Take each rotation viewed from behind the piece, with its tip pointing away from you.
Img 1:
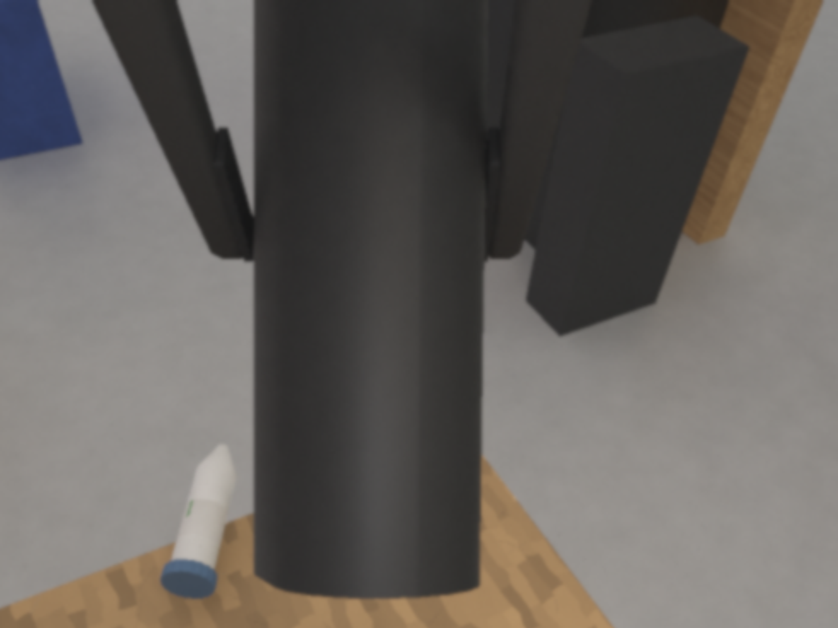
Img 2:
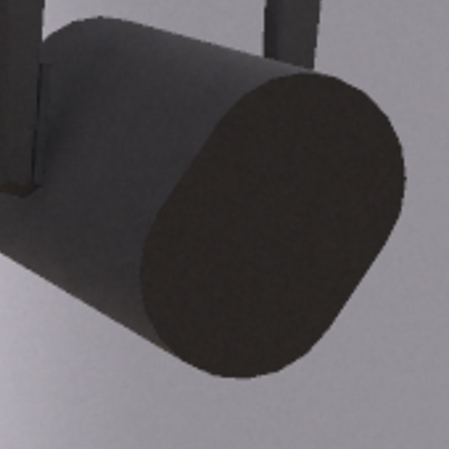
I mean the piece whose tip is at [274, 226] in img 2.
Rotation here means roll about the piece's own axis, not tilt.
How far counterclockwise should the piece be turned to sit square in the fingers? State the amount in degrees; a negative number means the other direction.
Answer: -23.2
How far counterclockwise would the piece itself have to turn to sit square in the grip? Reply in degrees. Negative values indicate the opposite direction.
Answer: -23.2
